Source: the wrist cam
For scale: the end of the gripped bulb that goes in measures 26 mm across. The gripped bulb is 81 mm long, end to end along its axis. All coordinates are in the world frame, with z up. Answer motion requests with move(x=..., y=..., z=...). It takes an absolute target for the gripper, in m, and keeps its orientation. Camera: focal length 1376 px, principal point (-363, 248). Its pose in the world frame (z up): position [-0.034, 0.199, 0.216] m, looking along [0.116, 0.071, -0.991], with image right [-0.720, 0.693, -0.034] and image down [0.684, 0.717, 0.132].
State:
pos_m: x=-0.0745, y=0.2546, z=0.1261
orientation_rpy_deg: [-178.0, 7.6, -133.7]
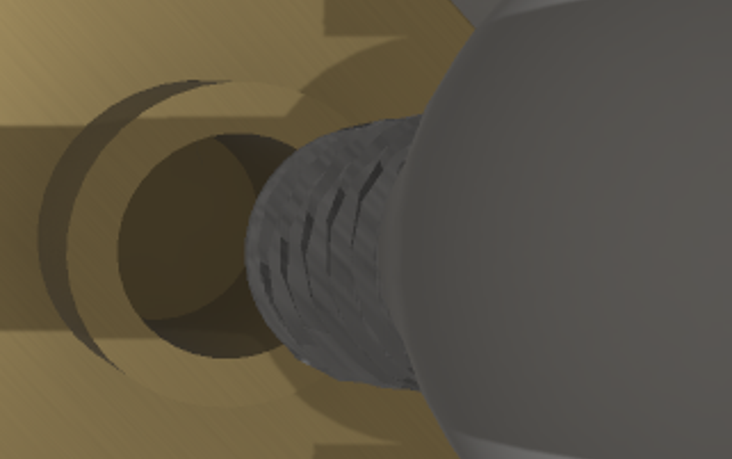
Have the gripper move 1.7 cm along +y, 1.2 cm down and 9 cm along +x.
move(x=0.0155, y=0.2716, z=0.1141)

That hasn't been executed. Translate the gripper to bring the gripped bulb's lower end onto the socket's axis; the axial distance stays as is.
move(x=-0.0707, y=0.2553, z=0.1261)
